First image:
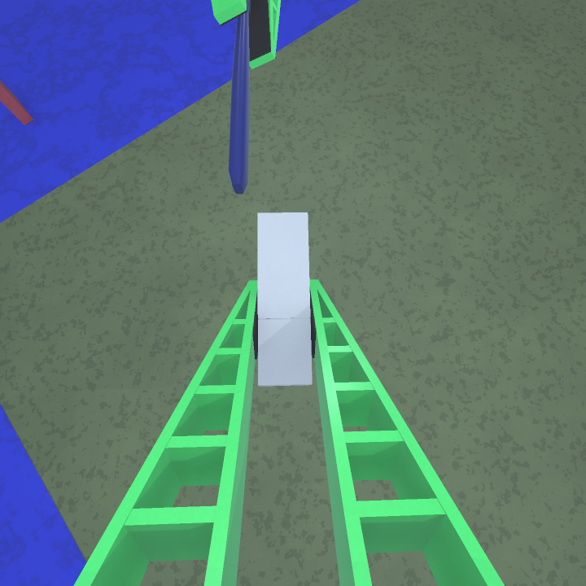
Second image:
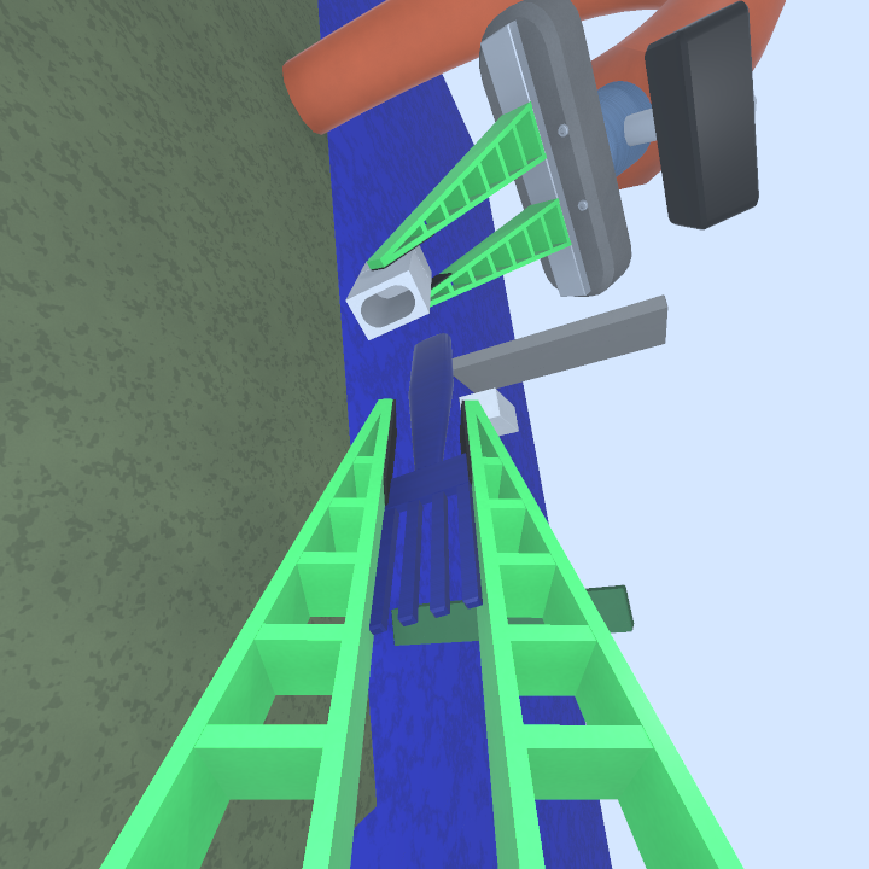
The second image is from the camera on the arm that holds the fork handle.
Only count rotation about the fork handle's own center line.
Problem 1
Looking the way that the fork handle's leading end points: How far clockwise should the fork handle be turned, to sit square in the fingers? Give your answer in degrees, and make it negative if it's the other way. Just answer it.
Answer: +24
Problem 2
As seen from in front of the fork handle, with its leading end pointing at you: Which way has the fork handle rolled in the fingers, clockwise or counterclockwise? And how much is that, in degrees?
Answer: clockwise, 24°
